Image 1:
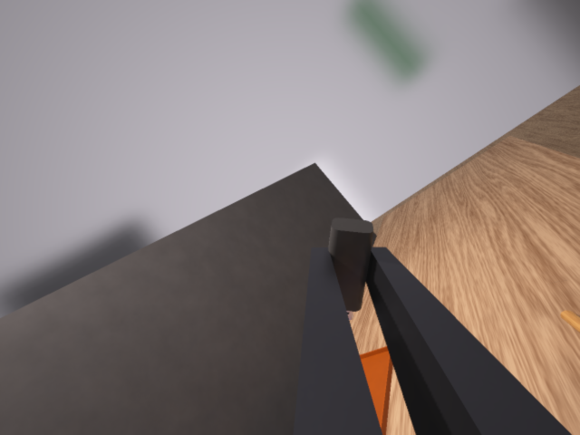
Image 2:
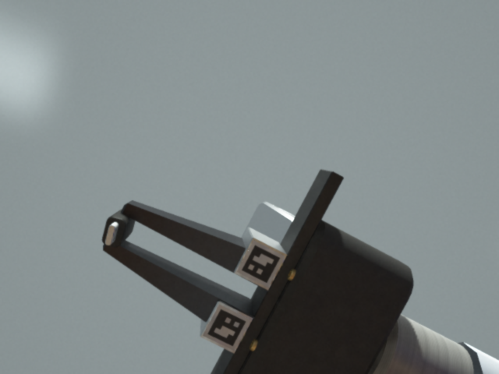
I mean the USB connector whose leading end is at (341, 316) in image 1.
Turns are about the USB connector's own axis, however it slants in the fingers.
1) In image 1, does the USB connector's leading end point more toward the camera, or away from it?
Away
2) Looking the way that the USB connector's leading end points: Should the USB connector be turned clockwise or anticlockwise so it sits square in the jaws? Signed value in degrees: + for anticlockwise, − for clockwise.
+13
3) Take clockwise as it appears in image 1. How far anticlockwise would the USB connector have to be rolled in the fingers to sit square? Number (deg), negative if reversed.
+13
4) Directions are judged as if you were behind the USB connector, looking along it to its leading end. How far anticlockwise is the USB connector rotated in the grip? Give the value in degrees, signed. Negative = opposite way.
-13
